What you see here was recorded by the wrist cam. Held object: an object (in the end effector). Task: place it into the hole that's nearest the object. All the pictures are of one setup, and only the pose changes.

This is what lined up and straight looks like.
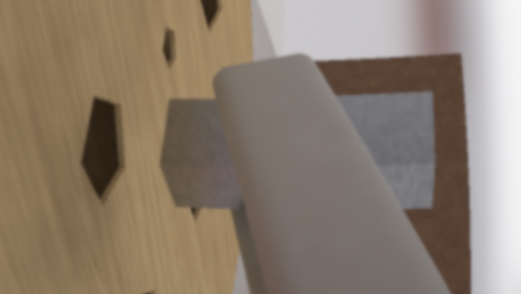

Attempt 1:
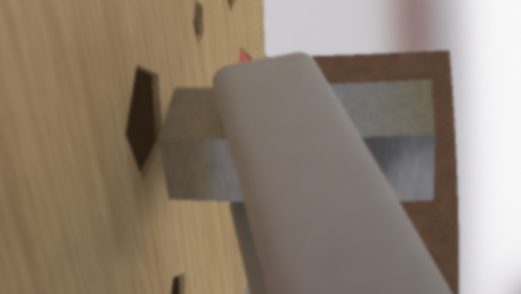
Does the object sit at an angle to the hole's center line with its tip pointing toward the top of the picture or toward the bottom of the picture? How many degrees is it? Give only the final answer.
0°
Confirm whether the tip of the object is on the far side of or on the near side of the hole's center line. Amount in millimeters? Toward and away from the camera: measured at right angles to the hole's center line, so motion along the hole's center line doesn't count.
Far side, 3.6 mm
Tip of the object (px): [177, 145]

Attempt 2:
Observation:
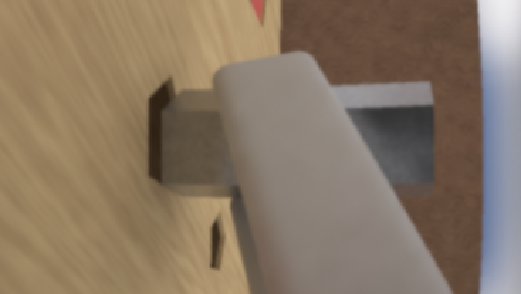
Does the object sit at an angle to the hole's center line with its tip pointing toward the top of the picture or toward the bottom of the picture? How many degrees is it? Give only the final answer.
0°
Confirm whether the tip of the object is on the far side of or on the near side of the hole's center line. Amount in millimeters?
Far side, 3.1 mm
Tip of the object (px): [176, 144]

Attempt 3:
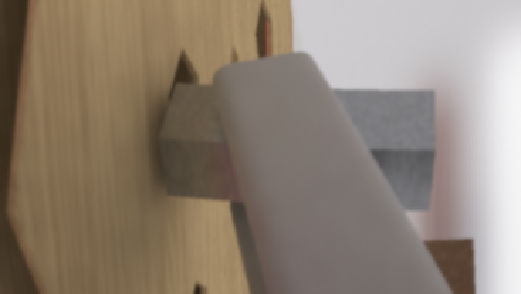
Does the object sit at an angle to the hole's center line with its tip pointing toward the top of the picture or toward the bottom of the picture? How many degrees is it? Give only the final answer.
Up, 3°
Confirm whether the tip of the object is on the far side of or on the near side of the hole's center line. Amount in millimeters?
Near side, 15.2 mm
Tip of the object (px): [176, 139]

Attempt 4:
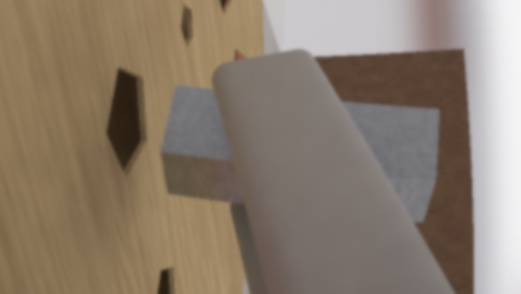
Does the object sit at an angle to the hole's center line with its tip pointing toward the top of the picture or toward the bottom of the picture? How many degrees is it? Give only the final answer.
Up, 7°
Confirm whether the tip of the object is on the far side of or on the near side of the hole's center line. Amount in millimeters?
Near side, 5.1 mm
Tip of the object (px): [176, 135]

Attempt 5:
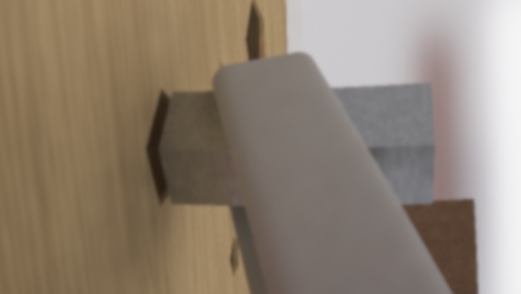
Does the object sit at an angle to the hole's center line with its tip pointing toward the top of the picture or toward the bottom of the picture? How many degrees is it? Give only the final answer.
0°
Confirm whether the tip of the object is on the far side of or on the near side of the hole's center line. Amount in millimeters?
Near side, 0.4 mm
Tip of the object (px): [177, 147]

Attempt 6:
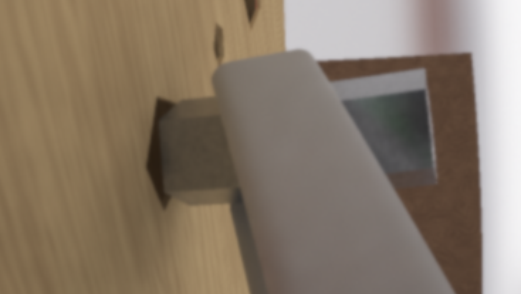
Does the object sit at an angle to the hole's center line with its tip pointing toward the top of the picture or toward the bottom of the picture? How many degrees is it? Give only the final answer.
Down, 5°
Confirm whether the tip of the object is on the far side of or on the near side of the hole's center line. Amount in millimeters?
Far side, 3.6 mm
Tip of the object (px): [179, 153]

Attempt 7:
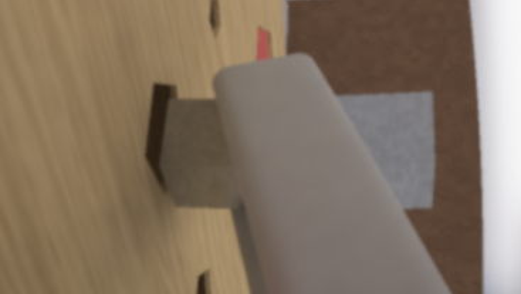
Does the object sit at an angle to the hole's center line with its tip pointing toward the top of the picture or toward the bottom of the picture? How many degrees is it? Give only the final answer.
0°
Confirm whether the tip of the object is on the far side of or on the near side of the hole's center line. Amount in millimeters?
Far side, 2.3 mm
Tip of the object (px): [177, 149]
